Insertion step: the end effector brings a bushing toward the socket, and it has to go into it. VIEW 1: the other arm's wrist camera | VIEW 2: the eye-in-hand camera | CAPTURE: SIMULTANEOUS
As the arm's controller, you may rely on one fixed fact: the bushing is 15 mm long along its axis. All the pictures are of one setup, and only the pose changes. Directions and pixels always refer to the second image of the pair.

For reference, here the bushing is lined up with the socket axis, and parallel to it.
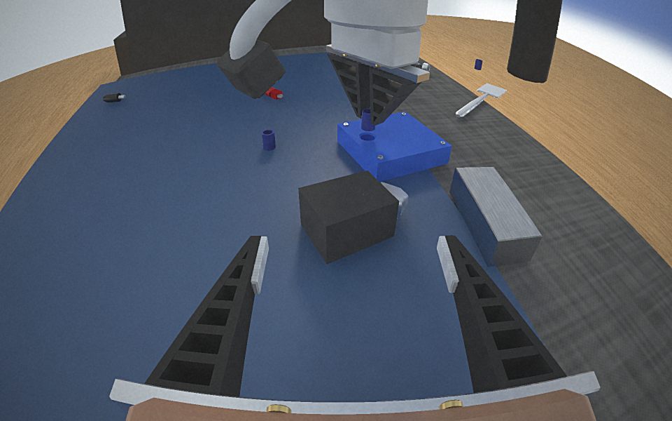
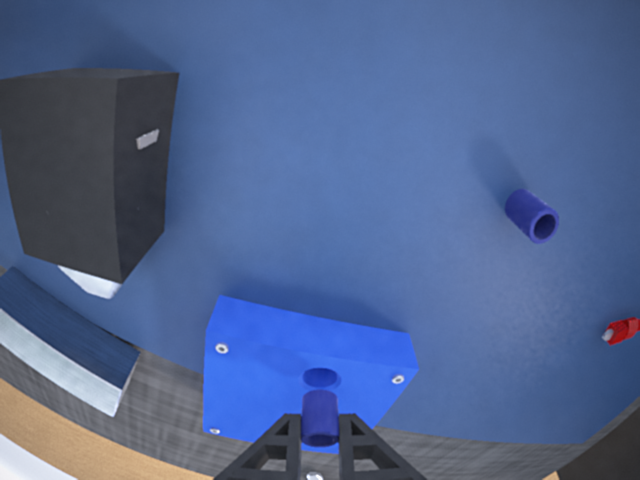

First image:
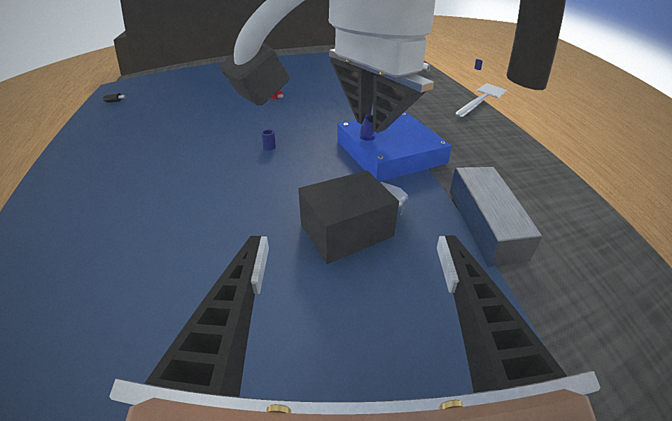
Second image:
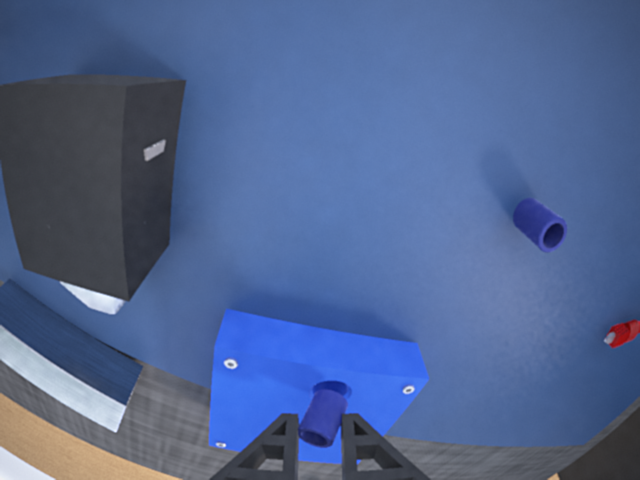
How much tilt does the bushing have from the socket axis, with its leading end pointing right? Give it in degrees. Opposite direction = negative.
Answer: 21
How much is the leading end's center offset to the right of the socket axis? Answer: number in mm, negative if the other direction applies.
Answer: 0.1
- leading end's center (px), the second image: (331, 400)
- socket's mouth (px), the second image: (330, 393)
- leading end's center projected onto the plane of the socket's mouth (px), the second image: (330, 390)

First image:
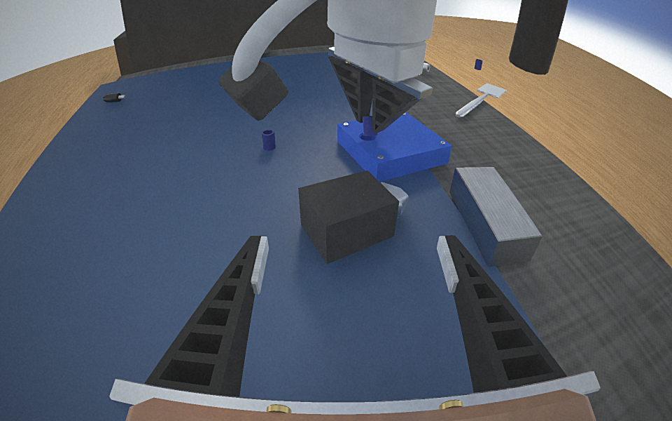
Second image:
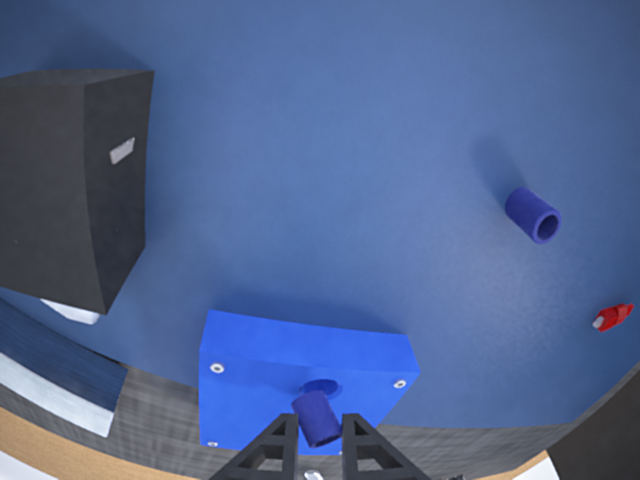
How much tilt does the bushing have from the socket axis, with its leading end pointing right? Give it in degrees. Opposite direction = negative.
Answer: -18
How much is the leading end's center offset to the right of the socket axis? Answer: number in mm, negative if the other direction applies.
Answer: -4.4
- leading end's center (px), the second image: (307, 399)
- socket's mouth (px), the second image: (320, 391)
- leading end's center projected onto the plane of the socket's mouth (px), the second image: (306, 390)

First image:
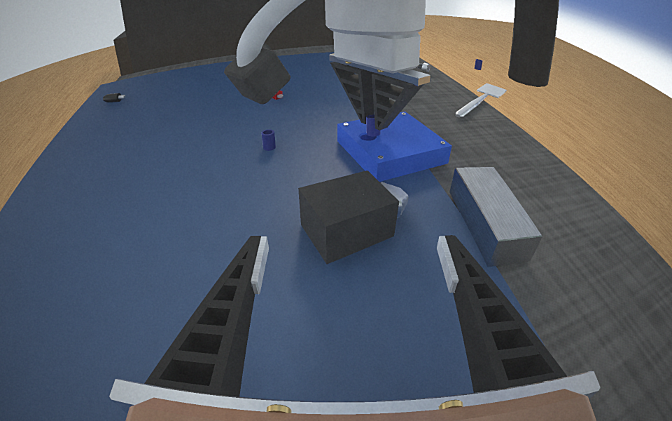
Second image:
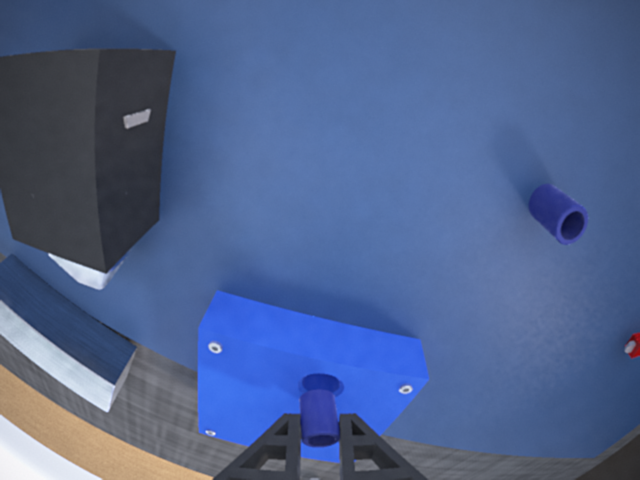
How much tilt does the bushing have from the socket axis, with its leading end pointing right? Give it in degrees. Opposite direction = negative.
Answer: -9
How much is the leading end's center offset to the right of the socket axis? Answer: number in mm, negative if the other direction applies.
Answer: -0.9
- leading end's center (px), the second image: (316, 399)
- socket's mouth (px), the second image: (320, 387)
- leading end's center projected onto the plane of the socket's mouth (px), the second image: (317, 396)

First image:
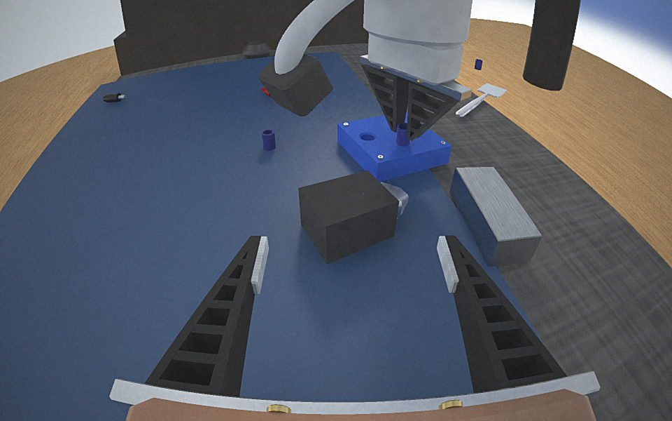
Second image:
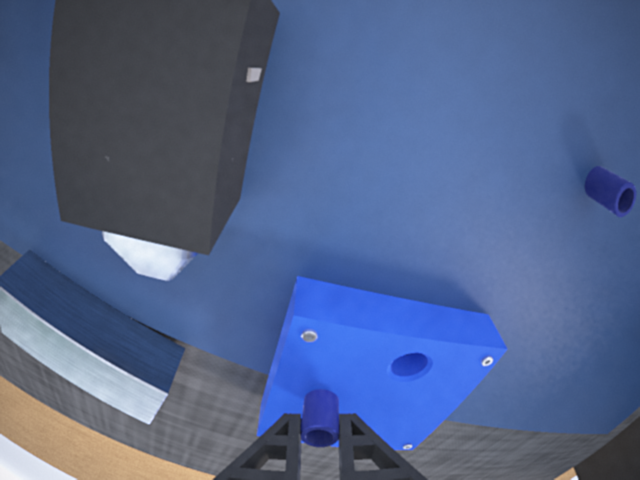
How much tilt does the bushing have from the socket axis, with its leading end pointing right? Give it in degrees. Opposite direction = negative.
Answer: 1
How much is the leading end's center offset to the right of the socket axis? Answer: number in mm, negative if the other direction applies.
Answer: -28.6
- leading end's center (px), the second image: (321, 401)
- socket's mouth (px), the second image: (410, 368)
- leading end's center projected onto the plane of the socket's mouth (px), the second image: (321, 395)
